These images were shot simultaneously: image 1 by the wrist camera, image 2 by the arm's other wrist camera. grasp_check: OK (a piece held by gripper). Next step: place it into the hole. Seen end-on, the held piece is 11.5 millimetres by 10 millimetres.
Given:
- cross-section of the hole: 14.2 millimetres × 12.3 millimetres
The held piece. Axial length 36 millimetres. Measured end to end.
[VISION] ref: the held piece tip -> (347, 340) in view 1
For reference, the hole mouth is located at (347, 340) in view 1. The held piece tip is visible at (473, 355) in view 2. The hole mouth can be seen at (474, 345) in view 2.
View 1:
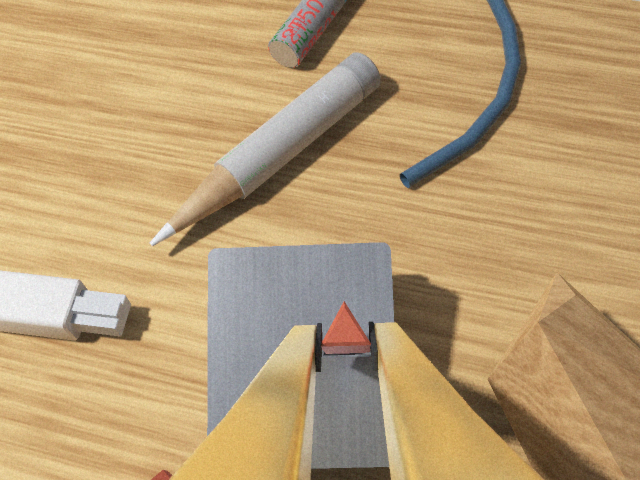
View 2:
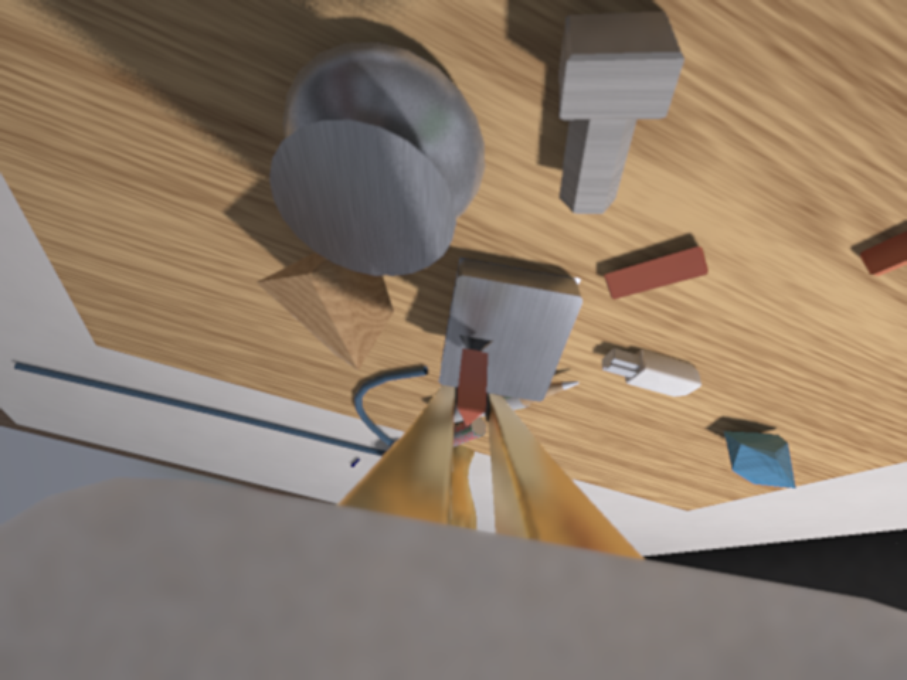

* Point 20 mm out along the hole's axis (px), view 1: (346, 334)
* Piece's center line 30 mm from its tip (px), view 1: (345, 332)
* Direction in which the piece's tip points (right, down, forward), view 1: [0.05, 0.20, 0.98]
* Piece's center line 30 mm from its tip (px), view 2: (470, 404)
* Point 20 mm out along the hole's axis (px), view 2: (472, 374)
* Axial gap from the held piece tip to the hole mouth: 8 mm
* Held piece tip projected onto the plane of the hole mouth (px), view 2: (474, 344)
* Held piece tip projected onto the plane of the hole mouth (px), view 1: (347, 342)
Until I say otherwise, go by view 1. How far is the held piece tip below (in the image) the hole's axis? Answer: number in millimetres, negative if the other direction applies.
1
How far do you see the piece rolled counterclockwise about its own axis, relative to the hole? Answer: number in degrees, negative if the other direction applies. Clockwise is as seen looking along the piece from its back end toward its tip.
0
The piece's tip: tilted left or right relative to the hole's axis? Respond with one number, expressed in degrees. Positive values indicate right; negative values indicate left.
0
